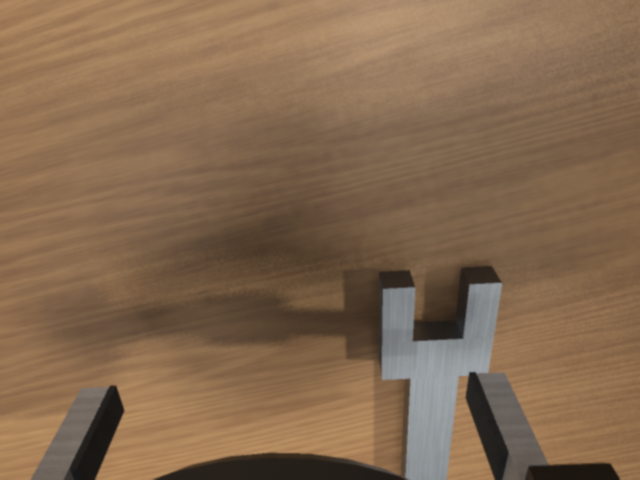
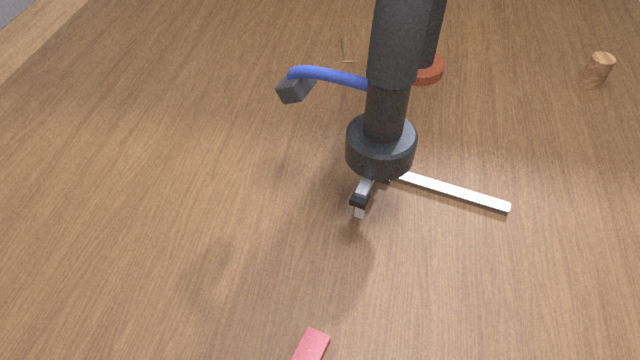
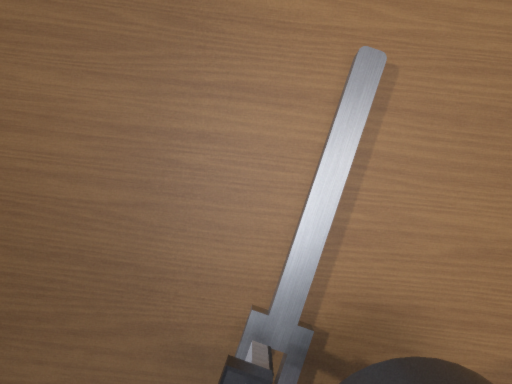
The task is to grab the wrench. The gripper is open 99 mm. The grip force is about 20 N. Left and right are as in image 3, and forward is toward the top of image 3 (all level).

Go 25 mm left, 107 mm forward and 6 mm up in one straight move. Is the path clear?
Yes
